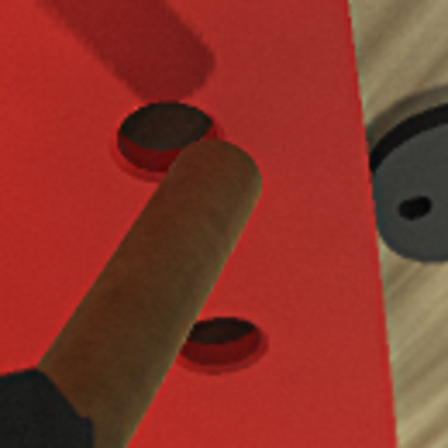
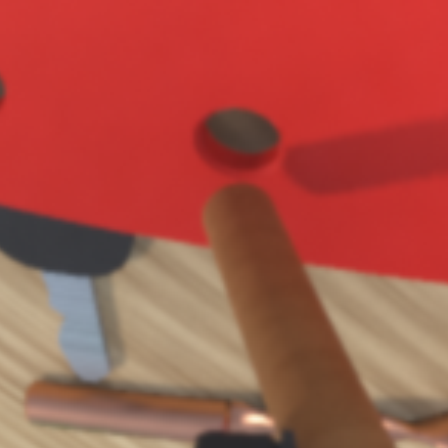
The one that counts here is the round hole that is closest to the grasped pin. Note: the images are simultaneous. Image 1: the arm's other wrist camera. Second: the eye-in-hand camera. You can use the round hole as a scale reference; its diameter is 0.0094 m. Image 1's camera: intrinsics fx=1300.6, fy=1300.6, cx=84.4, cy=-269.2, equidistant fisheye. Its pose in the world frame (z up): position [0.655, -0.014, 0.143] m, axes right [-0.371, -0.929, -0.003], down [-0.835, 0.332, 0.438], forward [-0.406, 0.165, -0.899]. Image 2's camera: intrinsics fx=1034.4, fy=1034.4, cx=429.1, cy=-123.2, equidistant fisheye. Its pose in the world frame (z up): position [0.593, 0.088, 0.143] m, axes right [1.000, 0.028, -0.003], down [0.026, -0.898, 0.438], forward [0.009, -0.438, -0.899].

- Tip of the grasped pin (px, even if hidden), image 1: (219, 176)
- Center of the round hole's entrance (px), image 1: (167, 143)
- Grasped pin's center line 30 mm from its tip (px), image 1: (95, 382)
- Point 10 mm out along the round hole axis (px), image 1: (172, 222)
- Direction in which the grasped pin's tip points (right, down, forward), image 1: [0.37, -0.19, 0.91]
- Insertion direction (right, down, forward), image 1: [0.00, -0.44, 0.90]
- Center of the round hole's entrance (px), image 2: (239, 144)
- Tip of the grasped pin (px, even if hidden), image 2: (238, 213)
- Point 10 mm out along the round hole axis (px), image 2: (225, 205)
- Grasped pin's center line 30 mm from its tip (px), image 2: (304, 372)
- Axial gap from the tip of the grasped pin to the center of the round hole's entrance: 6.4 mm
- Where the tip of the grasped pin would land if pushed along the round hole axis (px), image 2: (246, 174)
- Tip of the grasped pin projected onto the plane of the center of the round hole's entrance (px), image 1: (213, 127)
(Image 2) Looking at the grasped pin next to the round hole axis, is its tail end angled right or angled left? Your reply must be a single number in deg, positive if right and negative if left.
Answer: 15.8
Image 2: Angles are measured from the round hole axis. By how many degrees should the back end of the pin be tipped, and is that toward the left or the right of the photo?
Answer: 15.8°, toward the left.
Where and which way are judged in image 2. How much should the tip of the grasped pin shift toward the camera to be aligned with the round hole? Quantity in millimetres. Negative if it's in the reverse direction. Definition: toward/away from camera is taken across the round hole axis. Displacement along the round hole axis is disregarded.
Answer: 4.4
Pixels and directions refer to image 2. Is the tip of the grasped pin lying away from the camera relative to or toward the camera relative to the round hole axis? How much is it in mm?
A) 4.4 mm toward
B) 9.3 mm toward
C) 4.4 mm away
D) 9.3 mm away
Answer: C
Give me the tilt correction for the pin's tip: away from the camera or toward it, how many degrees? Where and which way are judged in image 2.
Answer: Toward the camera, 20.1°
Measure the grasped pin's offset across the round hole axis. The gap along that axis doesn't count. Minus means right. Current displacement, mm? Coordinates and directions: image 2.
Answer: -1.4 mm
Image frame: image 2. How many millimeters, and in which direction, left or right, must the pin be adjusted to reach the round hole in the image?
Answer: 1.4 mm, left
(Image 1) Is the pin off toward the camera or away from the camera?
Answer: toward the camera
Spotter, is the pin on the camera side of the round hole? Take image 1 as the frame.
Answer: Yes
